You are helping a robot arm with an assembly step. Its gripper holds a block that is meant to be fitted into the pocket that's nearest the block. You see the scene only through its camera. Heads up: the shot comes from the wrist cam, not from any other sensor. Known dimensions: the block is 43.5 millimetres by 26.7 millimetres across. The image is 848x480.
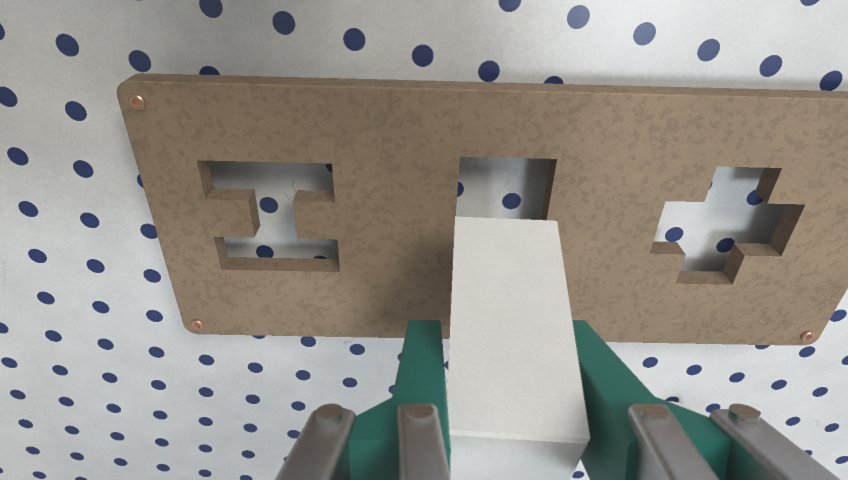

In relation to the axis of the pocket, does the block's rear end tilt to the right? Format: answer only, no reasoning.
No
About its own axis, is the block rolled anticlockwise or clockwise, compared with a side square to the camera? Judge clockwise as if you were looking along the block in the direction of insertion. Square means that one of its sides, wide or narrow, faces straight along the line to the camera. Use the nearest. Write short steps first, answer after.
Across its leading end, its midline runs from (455, 269) to (541, 273)
Square to the camera, that would run from (455, 272) to (542, 270)
So it's rolled about 6° clockwise
=> Clockwise
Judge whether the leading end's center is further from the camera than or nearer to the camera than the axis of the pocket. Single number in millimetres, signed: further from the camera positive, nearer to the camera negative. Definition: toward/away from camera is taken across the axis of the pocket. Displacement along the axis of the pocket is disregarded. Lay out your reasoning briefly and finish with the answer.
Leading end at (498, 271), pocket at (500, 224)
Gap along the axis ≈ 13.8 mm
Pushed straight in, it lands at (493, 245)
Its miss has a component of 18.8 px further from the camera
Scale that way ≈ 2.69 px/mm
Offset = 18.8 / 2.69 = 7.0 mm
=> 7.0
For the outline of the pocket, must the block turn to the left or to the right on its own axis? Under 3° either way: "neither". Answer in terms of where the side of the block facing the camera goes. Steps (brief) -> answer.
Across its leading end, its midline runs from (455, 269) to (541, 273)
Matched to the pocket, that would run from (455, 268) to (541, 274)
So it's rolled about 1° to the left
=> neither
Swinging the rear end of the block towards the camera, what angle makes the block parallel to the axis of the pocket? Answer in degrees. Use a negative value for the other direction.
11
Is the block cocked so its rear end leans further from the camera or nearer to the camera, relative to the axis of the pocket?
Further
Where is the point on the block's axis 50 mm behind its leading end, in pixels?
(504, 436)
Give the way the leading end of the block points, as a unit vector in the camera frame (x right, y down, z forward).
[0.07, -0.71, 0.70]
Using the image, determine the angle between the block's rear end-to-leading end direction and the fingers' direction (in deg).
32°
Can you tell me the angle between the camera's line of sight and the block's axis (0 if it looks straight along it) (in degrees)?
48°
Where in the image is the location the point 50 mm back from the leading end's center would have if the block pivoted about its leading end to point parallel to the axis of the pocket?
(525, 409)
